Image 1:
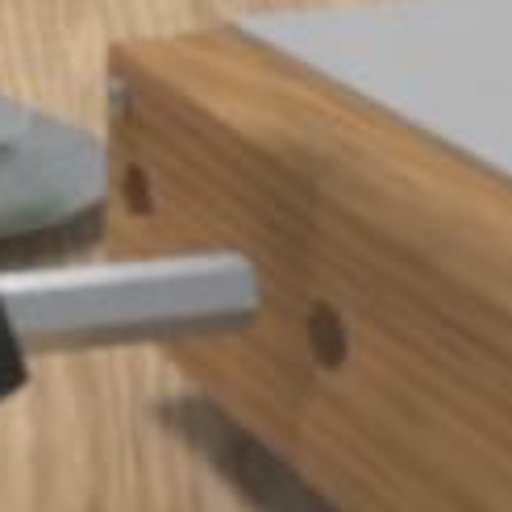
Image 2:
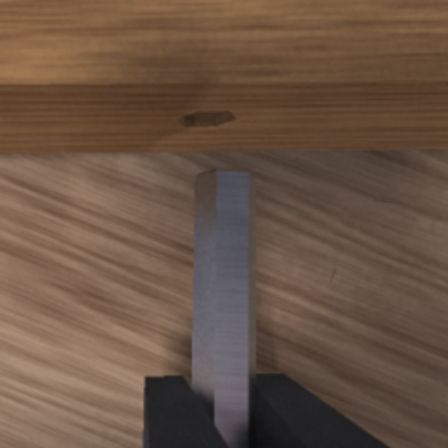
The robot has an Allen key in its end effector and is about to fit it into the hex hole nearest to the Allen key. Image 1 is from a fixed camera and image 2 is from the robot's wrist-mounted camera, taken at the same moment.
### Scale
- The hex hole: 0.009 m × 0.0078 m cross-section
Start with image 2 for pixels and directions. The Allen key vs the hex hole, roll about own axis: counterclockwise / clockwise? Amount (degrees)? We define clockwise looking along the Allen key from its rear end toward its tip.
Counterclockwise, 0.8 degrees
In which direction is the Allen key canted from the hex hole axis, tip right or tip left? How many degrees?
Right, 3.8 degrees
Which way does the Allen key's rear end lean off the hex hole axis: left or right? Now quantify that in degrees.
Left, 3.8 degrees
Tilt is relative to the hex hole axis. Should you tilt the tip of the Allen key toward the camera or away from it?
toward
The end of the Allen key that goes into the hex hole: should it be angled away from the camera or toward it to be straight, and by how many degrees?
Toward the camera, 3.5°
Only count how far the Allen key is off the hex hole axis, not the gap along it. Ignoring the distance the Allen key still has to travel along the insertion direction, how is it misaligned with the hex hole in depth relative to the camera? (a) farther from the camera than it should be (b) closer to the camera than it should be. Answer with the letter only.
b
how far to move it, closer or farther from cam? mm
farther, 7 mm
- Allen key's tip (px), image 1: (247, 291)
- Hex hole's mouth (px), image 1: (326, 336)
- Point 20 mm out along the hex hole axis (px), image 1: (157, 370)
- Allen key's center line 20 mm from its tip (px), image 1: (61, 311)
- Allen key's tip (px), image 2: (225, 175)
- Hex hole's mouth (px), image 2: (206, 119)
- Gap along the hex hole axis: 10 mm
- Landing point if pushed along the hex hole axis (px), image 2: (220, 104)
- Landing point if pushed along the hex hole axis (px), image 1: (330, 276)
